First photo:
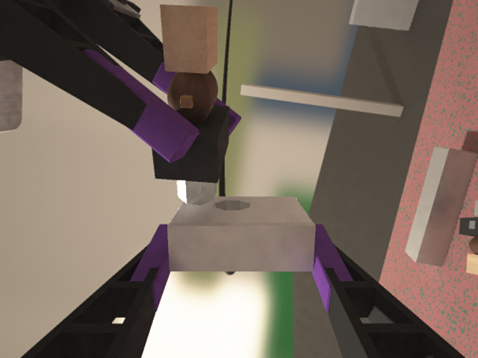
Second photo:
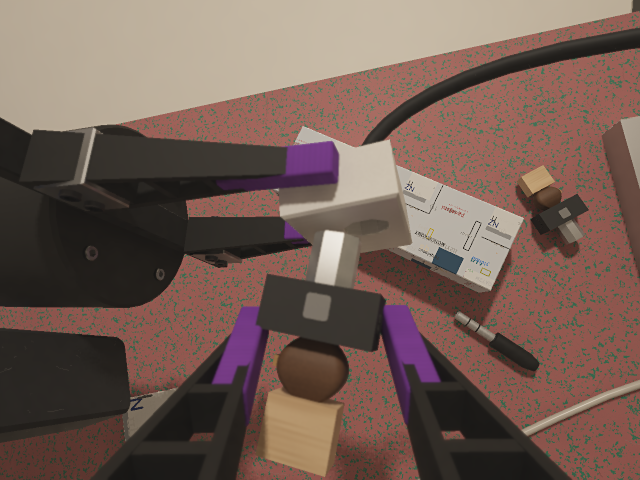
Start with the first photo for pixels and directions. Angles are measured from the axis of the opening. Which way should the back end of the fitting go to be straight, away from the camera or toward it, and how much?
Away from the camera, 18 degrees.
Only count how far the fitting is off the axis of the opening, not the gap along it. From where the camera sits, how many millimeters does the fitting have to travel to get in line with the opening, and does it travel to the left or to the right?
12.3 mm, to the right
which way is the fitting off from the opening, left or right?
left
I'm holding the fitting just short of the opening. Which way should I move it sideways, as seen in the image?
Right.
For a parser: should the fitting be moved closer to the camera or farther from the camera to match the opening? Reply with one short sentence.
It should be moved farther from the camera.
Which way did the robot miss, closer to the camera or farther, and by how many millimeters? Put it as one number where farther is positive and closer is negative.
-5.2 mm
